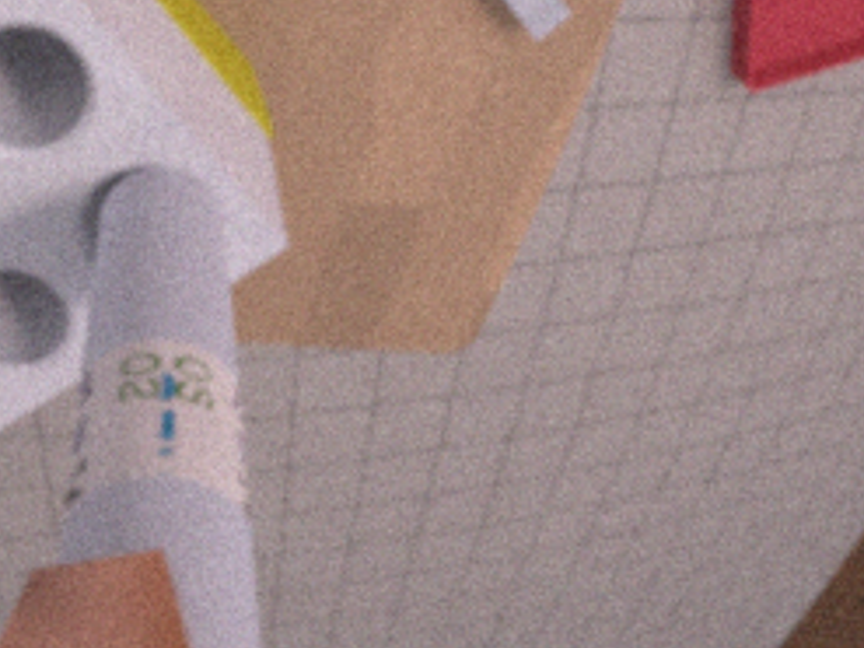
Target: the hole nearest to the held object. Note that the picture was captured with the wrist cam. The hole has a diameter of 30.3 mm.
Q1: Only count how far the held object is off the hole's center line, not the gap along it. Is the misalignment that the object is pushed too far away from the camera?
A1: No
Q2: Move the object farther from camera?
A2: Yes
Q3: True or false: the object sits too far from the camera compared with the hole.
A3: False
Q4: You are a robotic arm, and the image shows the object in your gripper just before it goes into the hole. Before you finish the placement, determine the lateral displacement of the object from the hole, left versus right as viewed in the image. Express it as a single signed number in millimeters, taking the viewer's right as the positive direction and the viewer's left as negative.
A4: +4 mm
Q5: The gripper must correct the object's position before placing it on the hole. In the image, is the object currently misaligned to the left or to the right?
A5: To the right
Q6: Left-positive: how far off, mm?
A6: -4 mm
